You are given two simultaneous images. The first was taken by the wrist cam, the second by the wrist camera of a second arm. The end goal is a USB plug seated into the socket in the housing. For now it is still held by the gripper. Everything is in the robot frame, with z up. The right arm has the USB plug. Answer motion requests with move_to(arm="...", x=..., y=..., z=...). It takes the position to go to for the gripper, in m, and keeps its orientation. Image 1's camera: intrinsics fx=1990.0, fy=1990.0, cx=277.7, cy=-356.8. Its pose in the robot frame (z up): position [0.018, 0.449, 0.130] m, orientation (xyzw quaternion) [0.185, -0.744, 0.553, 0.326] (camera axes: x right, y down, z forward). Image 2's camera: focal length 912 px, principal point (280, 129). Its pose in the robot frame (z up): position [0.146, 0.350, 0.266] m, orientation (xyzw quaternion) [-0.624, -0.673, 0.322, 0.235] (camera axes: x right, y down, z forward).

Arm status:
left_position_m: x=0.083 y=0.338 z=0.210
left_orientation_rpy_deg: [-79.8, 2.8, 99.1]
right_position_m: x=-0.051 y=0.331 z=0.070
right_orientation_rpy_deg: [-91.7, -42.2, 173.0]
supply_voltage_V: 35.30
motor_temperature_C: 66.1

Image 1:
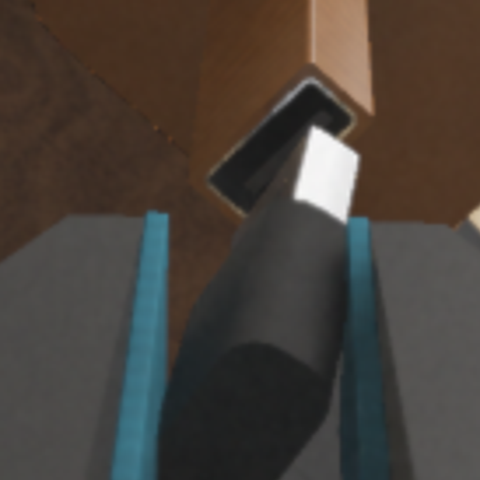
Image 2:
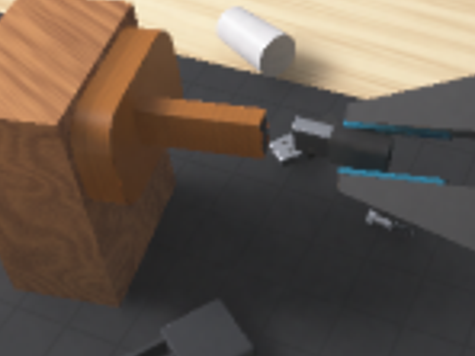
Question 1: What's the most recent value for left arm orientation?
[-79.8, 2.8, 99.1]

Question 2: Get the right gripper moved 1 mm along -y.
move_to(arm="right", x=-0.051, y=0.330, z=0.070)
